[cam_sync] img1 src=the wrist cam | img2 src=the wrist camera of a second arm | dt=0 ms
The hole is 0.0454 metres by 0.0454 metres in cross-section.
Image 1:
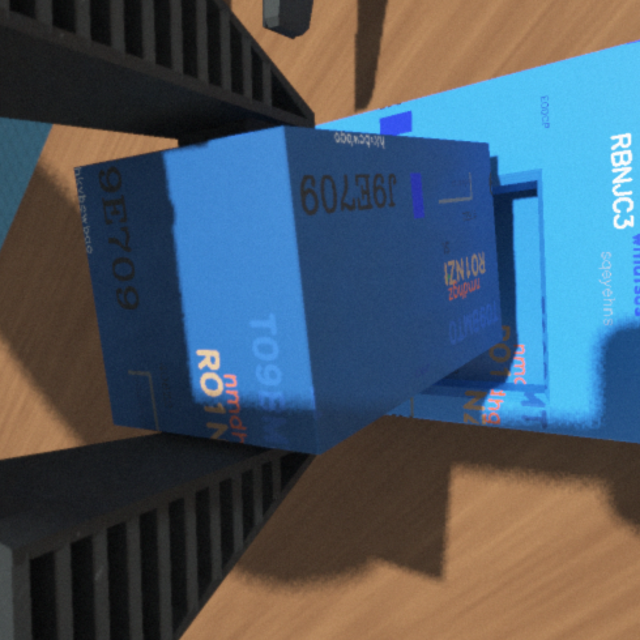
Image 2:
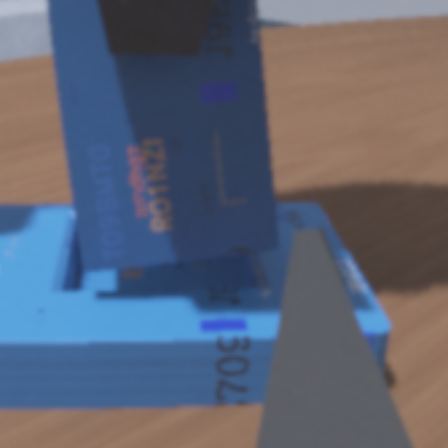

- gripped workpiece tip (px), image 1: (408, 248)
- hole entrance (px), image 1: (444, 290)
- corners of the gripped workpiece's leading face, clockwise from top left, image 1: (324, 167), (489, 142), (503, 339), (342, 336)
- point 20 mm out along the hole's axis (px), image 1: (393, 292)
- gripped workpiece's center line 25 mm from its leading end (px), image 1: (350, 261)
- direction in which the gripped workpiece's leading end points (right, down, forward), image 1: [0.54, -0.17, 0.83]
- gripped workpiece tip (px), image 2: (179, 235)
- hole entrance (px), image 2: (158, 245)
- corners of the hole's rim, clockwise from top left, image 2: (75, 213), (237, 211), (260, 284), (60, 287)
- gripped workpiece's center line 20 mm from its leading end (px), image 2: (169, 153)
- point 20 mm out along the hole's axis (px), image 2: (158, 170)
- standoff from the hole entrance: 6.9 mm
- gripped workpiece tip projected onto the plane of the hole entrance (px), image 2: (179, 261)
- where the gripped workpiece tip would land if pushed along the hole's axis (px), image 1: (425, 249)
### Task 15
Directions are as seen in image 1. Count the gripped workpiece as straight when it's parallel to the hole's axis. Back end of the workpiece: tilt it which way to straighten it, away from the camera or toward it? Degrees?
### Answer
Away from the camera, 7°
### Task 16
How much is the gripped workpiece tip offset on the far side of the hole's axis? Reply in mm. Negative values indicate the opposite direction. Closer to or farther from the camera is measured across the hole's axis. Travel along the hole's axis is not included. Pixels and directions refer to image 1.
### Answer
+5.4
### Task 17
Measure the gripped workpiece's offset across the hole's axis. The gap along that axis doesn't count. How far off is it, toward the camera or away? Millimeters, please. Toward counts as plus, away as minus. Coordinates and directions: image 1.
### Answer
-5.4 mm
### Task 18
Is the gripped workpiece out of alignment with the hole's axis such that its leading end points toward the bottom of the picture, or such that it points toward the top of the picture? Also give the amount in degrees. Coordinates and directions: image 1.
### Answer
up, 8°
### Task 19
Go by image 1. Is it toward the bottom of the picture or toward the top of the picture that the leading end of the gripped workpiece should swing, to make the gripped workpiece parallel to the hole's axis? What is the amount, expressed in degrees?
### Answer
down, 8°
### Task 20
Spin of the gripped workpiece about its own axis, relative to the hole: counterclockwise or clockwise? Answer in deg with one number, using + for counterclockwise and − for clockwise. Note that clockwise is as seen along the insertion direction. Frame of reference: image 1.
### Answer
-1
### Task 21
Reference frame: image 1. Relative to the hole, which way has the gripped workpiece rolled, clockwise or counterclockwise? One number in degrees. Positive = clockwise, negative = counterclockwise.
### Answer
+1
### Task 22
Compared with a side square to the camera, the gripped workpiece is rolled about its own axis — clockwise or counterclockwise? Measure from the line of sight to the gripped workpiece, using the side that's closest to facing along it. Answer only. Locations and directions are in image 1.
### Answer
clockwise
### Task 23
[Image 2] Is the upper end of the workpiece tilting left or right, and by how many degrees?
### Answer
Left, 7 degrees
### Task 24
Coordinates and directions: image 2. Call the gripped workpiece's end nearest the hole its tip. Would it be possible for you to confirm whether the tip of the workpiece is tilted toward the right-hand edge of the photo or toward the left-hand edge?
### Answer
It is tilted toward the right-hand edge.
